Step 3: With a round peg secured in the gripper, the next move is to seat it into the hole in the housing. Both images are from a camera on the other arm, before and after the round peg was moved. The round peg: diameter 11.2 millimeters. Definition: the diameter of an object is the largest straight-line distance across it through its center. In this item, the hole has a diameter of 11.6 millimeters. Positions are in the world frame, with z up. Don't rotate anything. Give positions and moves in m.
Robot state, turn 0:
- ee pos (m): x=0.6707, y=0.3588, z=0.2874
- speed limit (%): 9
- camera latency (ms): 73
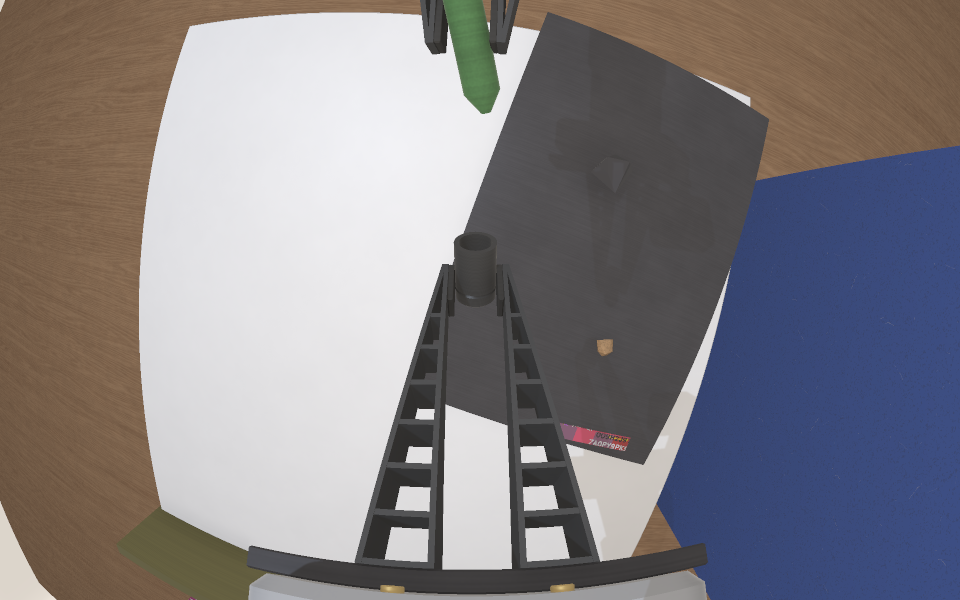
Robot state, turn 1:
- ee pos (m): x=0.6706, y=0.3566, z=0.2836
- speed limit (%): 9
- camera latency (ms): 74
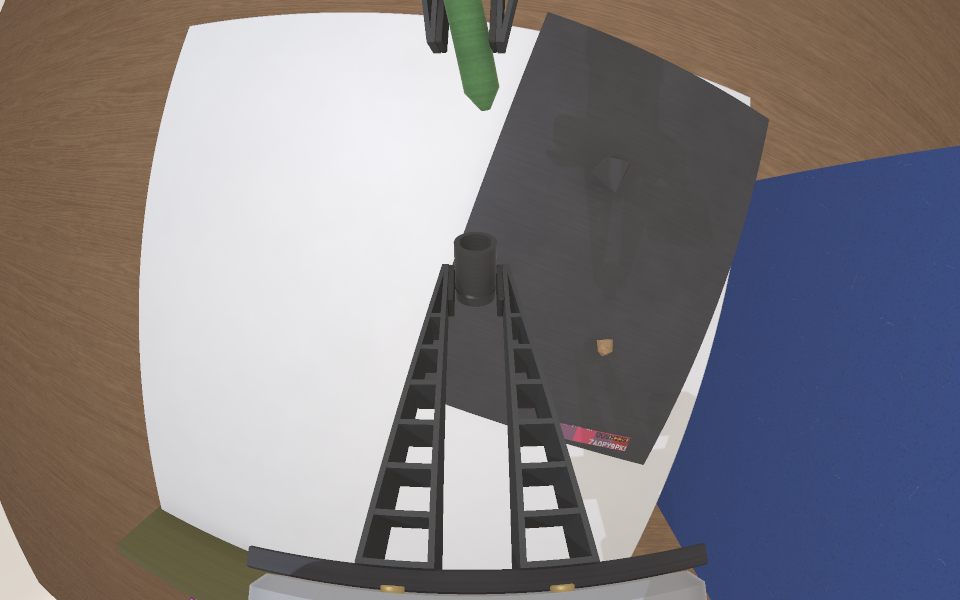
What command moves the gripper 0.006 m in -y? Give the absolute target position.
x=0.6706, y=0.3506, z=0.2836
